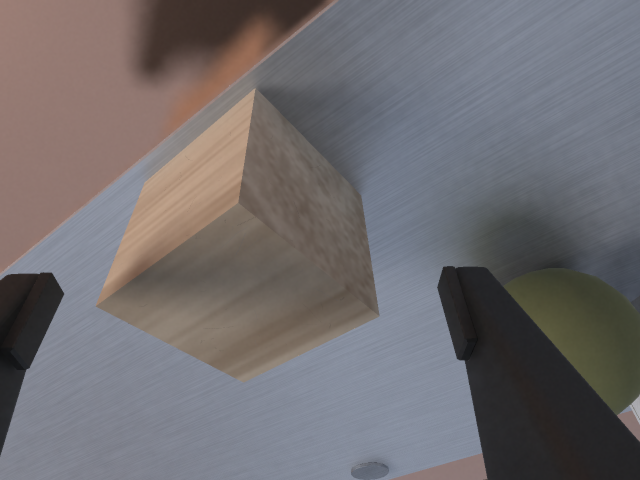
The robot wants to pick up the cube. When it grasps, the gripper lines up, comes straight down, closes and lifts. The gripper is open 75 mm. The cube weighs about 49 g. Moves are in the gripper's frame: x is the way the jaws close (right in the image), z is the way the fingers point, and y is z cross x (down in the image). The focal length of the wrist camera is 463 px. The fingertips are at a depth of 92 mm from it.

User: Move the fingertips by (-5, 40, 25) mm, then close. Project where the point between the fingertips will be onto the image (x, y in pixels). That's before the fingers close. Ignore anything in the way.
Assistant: (252, 302)

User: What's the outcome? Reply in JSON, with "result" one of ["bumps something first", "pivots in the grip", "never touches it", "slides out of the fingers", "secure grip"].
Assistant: {"result": "slides out of the fingers"}

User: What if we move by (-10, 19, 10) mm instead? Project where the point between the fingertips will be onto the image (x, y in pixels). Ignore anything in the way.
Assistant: (219, 302)

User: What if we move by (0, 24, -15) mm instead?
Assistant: (256, 409)

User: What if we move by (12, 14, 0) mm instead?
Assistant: (312, 320)
